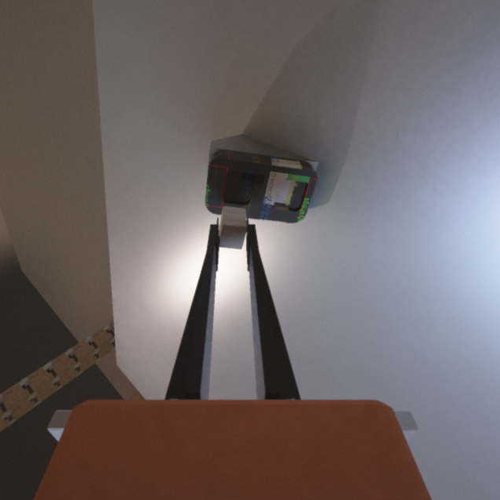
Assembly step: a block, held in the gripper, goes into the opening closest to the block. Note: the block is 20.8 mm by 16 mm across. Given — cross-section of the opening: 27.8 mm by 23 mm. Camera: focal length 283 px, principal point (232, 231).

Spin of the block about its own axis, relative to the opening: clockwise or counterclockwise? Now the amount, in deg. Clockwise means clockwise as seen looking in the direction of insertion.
1° clockwise

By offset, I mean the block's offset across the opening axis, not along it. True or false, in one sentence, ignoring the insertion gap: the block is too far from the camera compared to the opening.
True, it is too far from the camera.

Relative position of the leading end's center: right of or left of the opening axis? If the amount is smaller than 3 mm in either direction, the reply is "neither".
Left

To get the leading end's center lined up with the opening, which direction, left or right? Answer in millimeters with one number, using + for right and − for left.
+4.8

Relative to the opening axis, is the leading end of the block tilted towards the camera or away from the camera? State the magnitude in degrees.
5° towards

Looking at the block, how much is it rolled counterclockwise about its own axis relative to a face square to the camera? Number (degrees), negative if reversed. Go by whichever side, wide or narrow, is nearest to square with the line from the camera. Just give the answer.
-11

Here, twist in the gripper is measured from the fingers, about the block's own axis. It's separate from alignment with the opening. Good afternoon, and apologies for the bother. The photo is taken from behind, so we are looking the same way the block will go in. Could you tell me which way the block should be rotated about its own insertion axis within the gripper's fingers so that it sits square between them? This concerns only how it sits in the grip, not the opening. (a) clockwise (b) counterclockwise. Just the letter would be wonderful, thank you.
b

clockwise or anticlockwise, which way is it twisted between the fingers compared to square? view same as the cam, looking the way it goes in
clockwise
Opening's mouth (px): (238, 188)
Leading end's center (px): (232, 218)
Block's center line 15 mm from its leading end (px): (232, 232)
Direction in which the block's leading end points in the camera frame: [-0.03, -0.65, 0.76]
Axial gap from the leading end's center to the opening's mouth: 29.1 mm
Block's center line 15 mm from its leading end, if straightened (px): (232, 230)
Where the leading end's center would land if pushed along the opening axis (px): (232, 199)
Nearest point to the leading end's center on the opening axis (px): (238, 207)
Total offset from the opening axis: 10.3 mm
